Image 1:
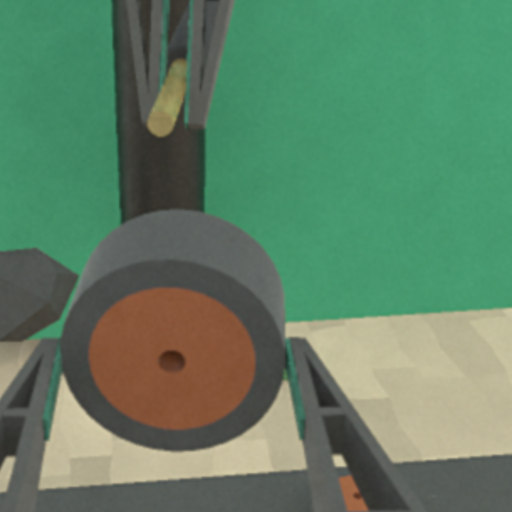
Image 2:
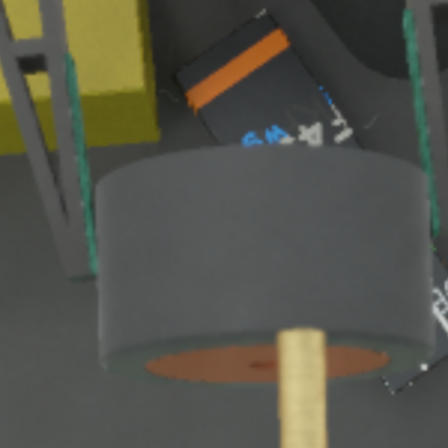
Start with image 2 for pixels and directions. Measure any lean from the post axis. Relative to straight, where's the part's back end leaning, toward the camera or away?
It's leaning away from the camera.
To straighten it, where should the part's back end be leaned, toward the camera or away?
It should be leaned toward the camera.
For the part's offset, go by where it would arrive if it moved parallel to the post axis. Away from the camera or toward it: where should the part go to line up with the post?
Toward it
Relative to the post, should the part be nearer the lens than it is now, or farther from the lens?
Nearer
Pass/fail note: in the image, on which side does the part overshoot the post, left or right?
Left
